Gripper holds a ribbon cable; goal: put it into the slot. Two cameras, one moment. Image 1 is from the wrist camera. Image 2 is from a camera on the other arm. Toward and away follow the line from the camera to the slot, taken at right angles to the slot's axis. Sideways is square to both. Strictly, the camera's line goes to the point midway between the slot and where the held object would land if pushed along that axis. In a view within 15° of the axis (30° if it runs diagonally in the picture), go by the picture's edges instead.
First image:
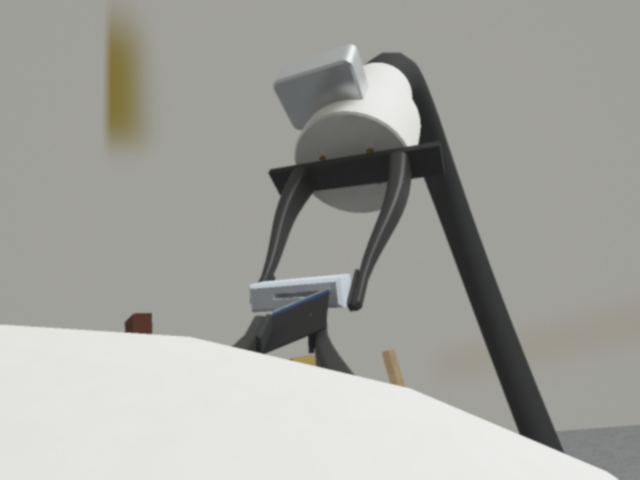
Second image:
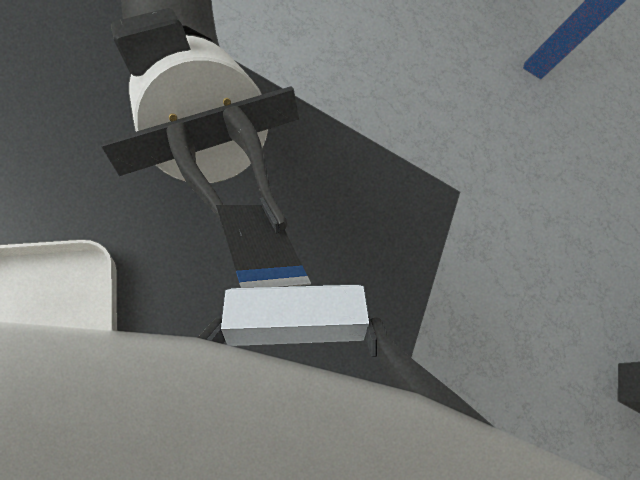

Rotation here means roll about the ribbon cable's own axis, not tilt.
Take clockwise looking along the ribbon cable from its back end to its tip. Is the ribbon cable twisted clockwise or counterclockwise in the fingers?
Counterclockwise

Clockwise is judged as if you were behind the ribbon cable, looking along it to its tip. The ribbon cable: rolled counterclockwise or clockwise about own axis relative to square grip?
Counterclockwise
